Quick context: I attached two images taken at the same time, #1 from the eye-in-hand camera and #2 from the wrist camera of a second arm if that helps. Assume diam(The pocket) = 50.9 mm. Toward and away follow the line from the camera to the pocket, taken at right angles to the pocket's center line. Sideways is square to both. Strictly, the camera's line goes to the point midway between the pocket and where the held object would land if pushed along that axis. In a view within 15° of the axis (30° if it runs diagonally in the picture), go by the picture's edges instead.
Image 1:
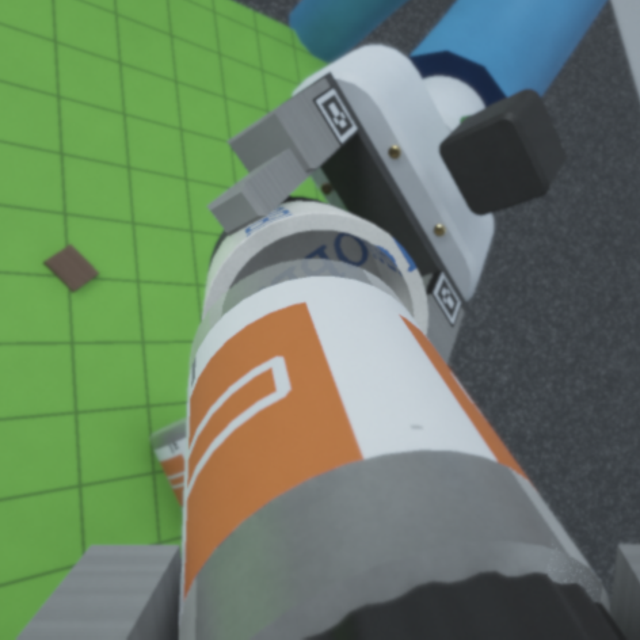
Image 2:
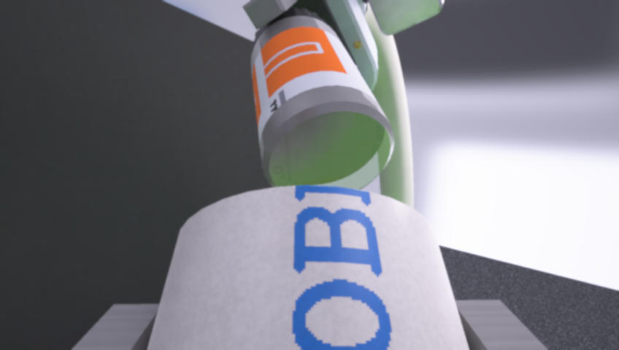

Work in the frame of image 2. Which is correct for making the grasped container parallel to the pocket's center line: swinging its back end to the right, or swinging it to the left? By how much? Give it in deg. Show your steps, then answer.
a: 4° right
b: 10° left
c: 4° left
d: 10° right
Leading end at [331, 163]
50 mm back along its center line: [304, 83]
If it were straight, that would be at [324, 73]
The difference has a component of 20.5 px to the left
At about 2.31 px/mm, that's 20.5 / 2.31 = 8.9 mm
Its back end leans asin(8.9 / 50) = 10° that way, so its leading end points to the right
Final answer: d

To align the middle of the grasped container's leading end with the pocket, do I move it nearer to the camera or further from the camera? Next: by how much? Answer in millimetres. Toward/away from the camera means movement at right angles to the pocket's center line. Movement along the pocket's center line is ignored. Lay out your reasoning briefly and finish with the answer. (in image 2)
Image 2: leading end at [331, 163], pocket at [307, 255]
Image 1: leading end at [306, 358], pocket at [321, 326]
Let g be the gap along the axis, d the offset away from image 2's camera, and s the offset to the right in image 2
s ≈ 7.6 mm
In image 2 it looks 29.0 mm out along the axis: 0.92 g - 0.38 d + 0.02 s = 29.0
In image 1 it looks -5.7 mm across the axis (right is positive): -1.0 d - 0.05 s = -5.7
Solving: g = 33.6 mm, d = 5.3 mm
Final answer: 5.3 mm nearer

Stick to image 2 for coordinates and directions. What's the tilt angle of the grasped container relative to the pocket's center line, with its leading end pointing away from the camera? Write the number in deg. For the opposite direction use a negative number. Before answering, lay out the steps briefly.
Leading end at [331, 163]
50 mm back along its center line: [304, 83]
If it were straight, that would be at [324, 73]
The difference has a component of 8.2 px further from the camera
At about 2.0 px/mm, that's 8.2 / 2.0 = 4.1 mm
Its back end leans asin(4.1 / 50) = 5° that way, so its leading end points nearer to the camera
Final answer: -5

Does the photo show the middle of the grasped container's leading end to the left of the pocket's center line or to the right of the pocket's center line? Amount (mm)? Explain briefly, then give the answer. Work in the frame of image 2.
Leading end at [331, 163], pocket at [307, 255]
Gap along the axis ≈ 33.4 mm
Pushed straight in, it lands at [338, 262]
Its miss has a component of 30.5 px to the right
Scale that way ≈ 3.99 px/mm
Offset = 30.5 / 3.99 = 7.6 mm
Final answer: 7.6 mm right
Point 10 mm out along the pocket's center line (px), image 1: [328, 338]
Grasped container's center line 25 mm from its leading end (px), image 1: [331, 437]
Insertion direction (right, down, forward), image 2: [0.01, 0.79, -0.61]
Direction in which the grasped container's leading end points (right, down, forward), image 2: [0.18, 0.72, -0.67]
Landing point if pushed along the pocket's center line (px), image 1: [288, 314]

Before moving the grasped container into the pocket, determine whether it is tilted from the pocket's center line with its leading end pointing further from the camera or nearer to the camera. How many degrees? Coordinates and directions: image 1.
11° nearer

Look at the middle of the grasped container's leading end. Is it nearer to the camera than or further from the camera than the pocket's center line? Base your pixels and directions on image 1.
Nearer

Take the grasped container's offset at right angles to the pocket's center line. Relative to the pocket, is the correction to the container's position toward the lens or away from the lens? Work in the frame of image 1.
Away from the lens
